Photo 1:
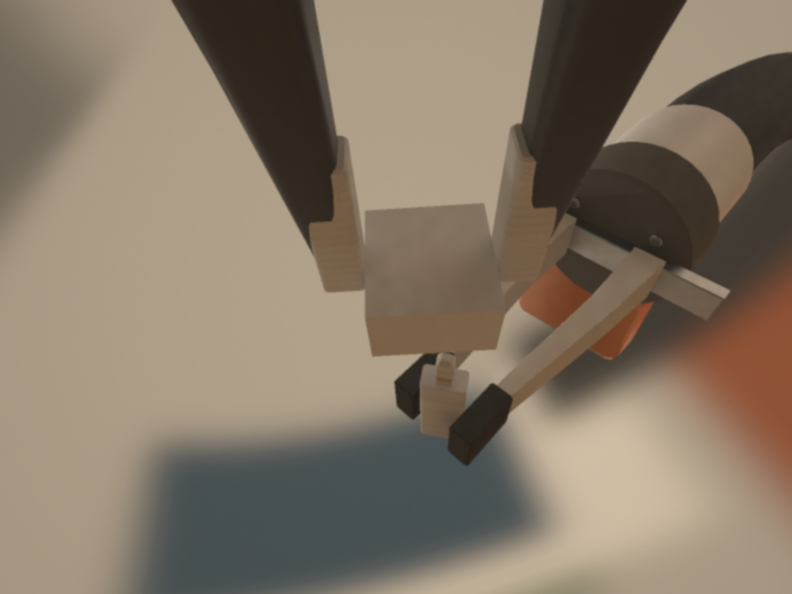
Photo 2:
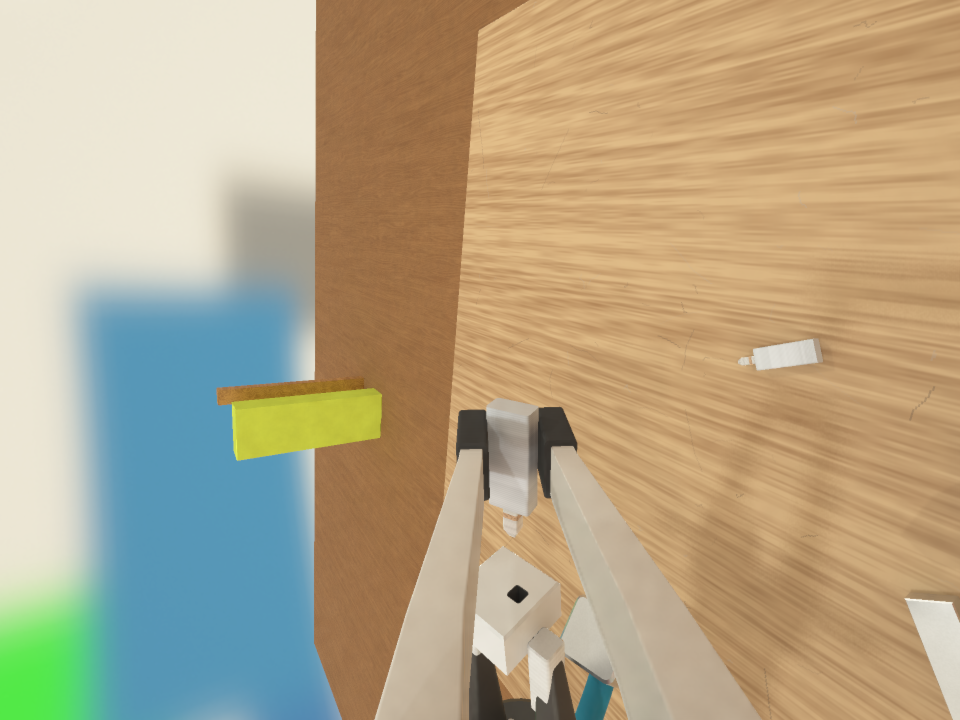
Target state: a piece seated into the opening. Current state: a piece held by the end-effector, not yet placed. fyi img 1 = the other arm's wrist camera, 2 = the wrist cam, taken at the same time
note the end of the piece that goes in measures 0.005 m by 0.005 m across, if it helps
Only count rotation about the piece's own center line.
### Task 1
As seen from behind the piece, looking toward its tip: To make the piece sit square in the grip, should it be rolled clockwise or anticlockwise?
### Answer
Anticlockwise

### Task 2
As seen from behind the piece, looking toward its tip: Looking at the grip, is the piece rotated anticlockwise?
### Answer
No
